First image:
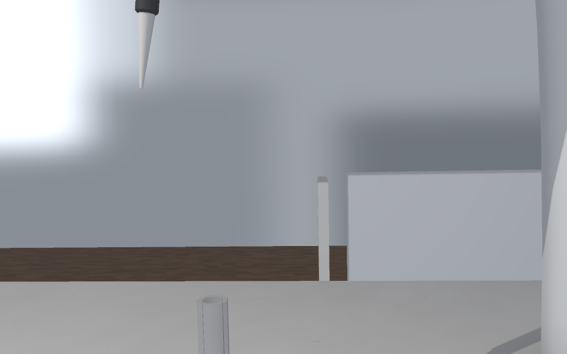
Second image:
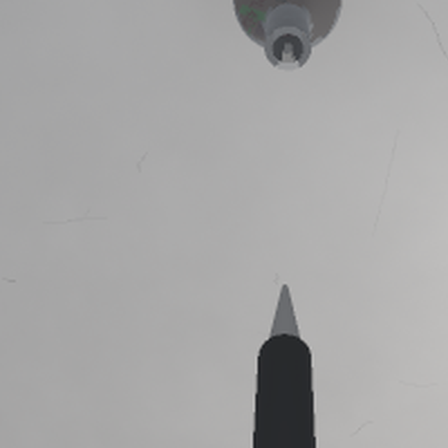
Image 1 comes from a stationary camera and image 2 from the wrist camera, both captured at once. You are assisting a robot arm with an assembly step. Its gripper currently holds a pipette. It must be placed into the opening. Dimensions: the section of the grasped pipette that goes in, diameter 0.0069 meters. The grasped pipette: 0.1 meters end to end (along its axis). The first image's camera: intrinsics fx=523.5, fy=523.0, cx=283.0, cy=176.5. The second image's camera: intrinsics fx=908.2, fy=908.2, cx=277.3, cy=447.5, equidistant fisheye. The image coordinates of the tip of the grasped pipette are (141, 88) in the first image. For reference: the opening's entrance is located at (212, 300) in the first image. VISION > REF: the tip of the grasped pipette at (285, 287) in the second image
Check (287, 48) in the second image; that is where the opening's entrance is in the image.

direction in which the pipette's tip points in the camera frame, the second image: [0.01, -0.55, 0.83]
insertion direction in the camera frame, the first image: [0.02, 1.00, 0.09]
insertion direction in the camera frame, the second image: [0.01, -0.65, 0.76]
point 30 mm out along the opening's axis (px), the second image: (288, 78)
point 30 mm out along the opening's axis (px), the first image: (210, 230)
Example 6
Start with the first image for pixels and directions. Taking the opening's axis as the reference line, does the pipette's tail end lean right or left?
right
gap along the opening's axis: 90 mm
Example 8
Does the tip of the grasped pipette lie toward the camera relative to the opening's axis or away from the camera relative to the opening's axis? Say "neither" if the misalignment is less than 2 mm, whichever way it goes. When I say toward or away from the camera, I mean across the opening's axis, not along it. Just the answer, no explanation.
away
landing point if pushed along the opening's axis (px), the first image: (150, 300)
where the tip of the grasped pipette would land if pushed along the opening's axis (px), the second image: (285, 135)
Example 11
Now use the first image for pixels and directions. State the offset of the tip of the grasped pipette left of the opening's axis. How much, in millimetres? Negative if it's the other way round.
26
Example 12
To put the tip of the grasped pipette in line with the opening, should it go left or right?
right
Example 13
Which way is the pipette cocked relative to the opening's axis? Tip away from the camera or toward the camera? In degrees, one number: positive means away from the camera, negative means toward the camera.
2
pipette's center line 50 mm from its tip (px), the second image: (284, 414)
